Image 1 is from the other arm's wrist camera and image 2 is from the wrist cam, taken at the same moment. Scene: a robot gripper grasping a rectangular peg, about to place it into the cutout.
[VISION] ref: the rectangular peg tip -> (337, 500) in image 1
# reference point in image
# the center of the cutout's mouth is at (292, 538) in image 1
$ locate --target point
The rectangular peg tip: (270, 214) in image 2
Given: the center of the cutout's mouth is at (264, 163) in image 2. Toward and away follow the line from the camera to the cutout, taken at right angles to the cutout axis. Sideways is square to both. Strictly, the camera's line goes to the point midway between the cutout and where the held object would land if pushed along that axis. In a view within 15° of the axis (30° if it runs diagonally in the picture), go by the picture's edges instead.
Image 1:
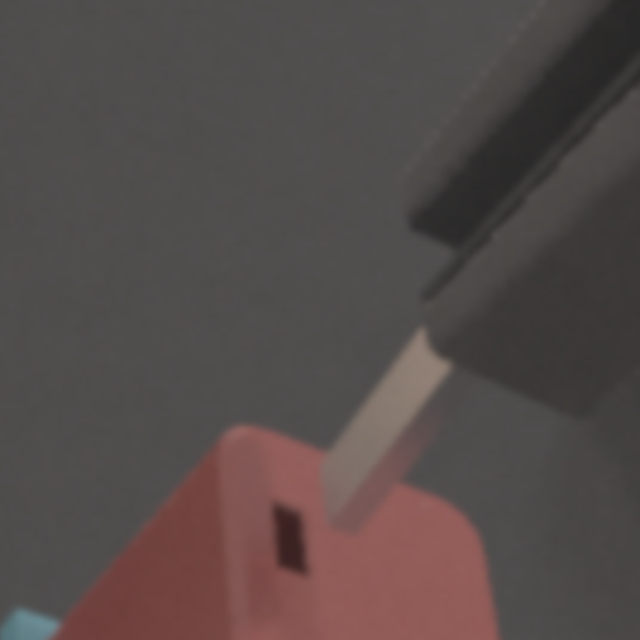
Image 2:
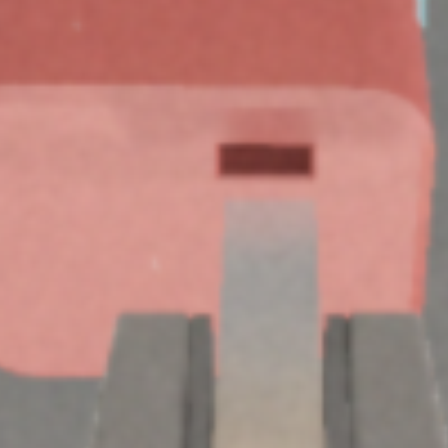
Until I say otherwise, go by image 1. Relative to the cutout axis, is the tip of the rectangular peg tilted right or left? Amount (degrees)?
Right, 5°
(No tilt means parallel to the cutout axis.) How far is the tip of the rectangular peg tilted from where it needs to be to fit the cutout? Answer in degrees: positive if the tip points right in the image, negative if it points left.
+5°
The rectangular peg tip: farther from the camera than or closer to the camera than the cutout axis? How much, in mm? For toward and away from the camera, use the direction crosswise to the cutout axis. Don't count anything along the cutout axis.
Farther, 1.2 mm
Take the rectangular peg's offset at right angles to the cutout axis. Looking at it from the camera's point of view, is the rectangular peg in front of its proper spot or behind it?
behind
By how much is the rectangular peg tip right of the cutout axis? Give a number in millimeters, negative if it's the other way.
0.8
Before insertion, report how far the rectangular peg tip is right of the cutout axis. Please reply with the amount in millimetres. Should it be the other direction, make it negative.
0.8
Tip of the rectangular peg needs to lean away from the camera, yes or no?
No
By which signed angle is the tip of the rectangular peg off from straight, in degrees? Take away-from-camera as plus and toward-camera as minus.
+3°
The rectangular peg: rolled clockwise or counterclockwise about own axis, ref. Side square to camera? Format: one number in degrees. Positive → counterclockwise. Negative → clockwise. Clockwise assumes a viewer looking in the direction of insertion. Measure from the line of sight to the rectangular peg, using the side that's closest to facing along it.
32
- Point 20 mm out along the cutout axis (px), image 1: (402, 421)
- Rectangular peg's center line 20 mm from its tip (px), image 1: (434, 373)
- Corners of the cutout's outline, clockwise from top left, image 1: (273, 501), (303, 512), (310, 575), (280, 564)
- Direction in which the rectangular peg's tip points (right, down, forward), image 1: [-0.49, 0.55, 0.68]
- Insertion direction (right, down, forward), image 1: [-0.57, 0.53, 0.63]
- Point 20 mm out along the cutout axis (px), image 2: (263, 289)
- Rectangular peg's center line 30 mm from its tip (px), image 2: (269, 396)
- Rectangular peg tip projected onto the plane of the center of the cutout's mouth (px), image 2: (270, 174)
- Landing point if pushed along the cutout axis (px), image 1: (302, 538)
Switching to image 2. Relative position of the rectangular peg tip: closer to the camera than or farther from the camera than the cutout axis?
Farther
